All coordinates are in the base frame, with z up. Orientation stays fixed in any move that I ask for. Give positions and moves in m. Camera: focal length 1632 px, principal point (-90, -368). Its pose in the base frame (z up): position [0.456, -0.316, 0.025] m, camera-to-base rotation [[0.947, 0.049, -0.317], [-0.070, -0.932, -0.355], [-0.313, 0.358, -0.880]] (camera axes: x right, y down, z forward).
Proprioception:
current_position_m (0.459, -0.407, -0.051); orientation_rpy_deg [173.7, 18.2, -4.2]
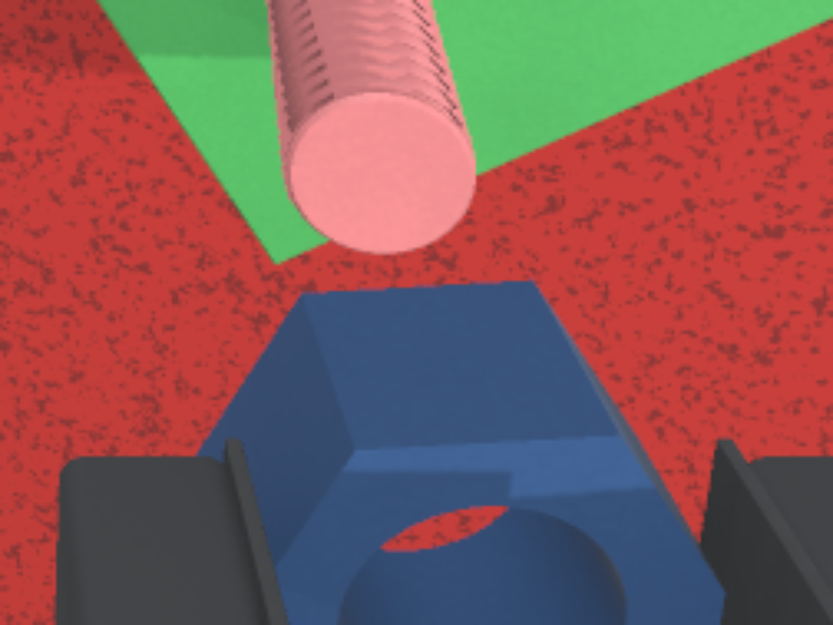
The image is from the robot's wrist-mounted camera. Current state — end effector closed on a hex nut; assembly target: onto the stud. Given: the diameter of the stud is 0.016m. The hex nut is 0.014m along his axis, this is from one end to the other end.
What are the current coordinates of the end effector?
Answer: (0.459, -0.407, -0.051)
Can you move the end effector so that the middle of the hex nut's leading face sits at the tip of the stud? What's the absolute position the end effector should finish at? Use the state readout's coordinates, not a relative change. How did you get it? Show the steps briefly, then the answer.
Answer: Now at (0.459, -0.407, -0.051)
Move by (-0.004, -0.002, -0.029)
x: 0.459 - 0.004 = 0.455
y: -0.407 - 0.002 = -0.409
z: -0.051 - 0.029 = -0.080
So: (0.455, -0.409, -0.080)
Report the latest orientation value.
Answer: [173.7, 18.2, -4.2]
